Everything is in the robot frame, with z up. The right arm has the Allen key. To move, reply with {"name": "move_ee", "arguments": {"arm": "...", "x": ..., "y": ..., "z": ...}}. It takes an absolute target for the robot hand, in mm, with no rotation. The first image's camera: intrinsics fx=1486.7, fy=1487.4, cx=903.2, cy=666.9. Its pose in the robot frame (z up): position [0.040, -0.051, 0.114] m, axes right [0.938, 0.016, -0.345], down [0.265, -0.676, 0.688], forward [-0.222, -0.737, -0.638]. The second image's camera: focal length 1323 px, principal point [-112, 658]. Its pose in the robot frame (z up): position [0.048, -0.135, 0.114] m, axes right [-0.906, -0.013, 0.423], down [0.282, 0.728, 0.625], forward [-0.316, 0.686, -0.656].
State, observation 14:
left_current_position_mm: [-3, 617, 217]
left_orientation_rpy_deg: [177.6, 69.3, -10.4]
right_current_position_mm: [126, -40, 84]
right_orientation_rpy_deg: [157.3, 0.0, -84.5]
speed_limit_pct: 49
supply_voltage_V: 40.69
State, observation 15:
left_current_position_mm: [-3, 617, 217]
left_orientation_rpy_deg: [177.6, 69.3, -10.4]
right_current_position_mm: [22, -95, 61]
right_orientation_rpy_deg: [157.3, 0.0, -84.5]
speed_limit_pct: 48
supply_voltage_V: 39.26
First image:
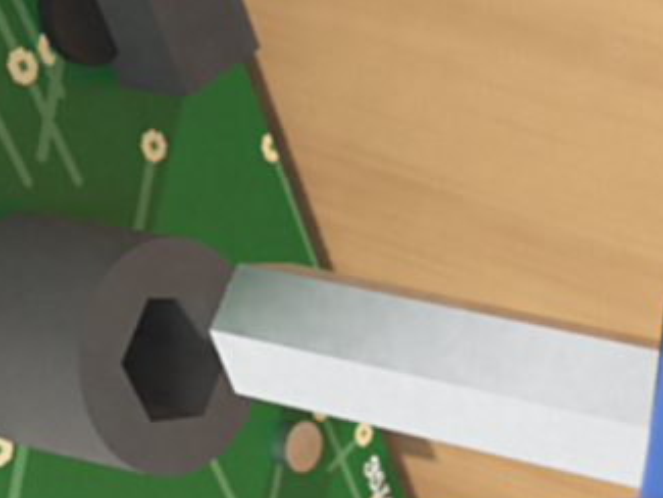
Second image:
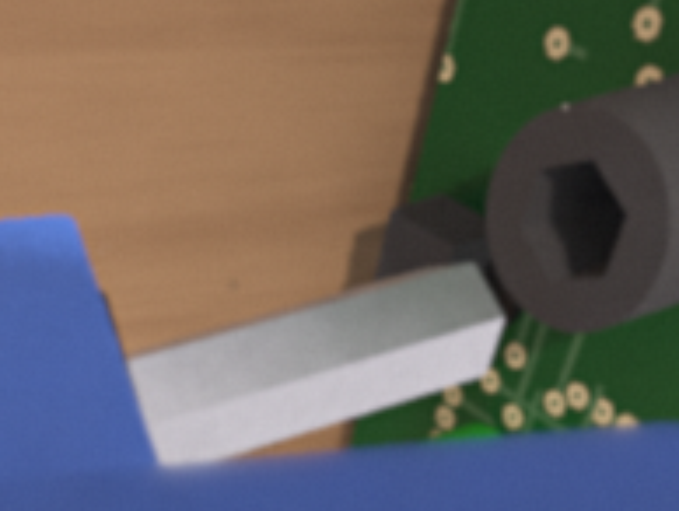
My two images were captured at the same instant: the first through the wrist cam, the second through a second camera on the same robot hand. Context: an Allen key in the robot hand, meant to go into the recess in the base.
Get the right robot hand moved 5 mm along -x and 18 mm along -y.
{"name": "move_ee", "arguments": {"arm": "right", "x": 17, "y": -113, "z": 61}}

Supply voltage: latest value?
39.26 V

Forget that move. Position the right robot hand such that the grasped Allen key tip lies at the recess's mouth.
{"name": "move_ee", "arguments": {"arm": "right", "x": 15, "y": -99, "z": 60}}
